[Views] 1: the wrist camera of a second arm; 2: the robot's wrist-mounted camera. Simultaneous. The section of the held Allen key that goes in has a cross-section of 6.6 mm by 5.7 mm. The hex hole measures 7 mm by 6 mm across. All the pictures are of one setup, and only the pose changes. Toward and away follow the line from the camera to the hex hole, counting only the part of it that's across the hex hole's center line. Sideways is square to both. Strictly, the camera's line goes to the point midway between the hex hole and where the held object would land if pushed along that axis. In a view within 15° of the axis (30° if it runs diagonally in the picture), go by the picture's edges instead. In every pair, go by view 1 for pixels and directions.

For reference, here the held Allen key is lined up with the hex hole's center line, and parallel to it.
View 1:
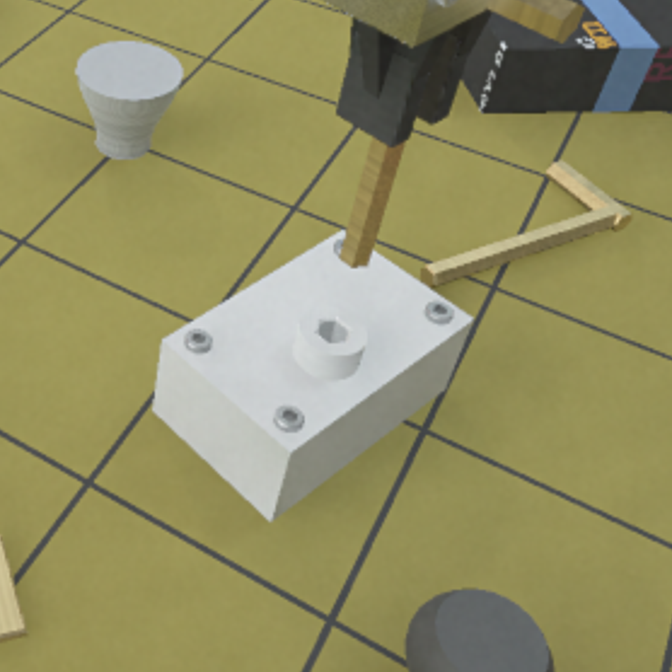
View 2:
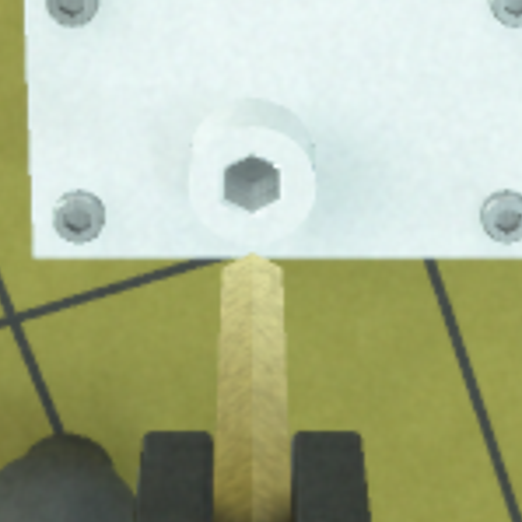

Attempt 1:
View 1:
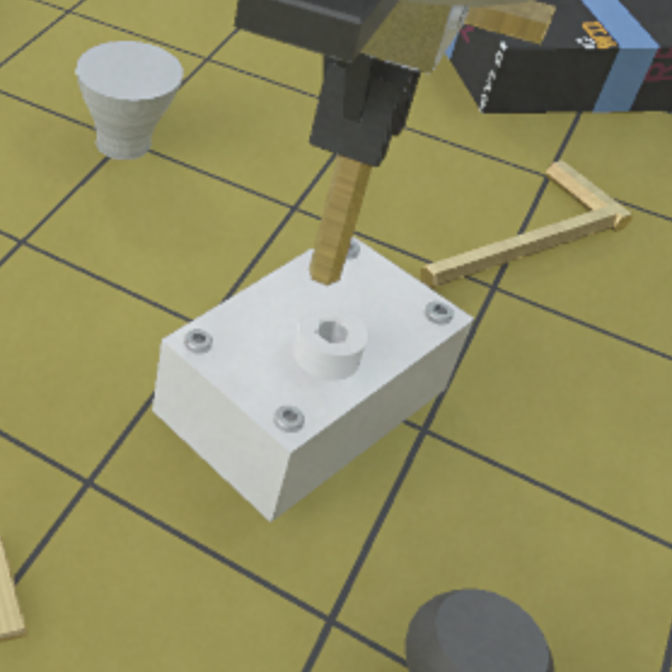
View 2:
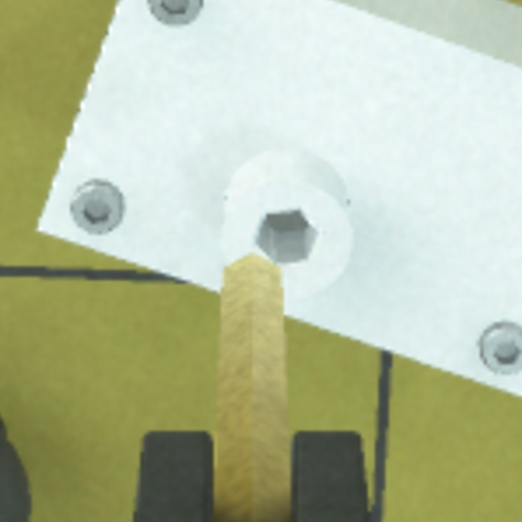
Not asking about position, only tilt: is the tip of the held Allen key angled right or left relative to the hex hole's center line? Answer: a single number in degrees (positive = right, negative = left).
0
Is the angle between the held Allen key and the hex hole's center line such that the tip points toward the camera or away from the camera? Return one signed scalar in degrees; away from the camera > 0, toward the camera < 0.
-1
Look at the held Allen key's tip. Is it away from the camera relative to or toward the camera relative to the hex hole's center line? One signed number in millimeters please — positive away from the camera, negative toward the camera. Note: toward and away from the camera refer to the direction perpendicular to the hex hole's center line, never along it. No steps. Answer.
-3
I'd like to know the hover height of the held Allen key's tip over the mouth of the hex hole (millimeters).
16 mm
